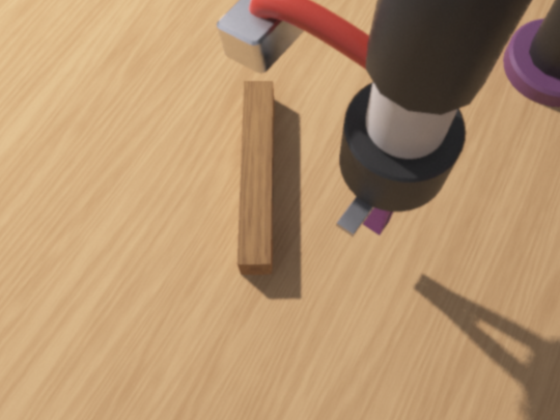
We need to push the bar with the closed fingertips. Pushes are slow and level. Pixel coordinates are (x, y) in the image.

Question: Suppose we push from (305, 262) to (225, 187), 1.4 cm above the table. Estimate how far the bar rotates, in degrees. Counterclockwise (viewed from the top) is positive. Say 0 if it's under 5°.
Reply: -37
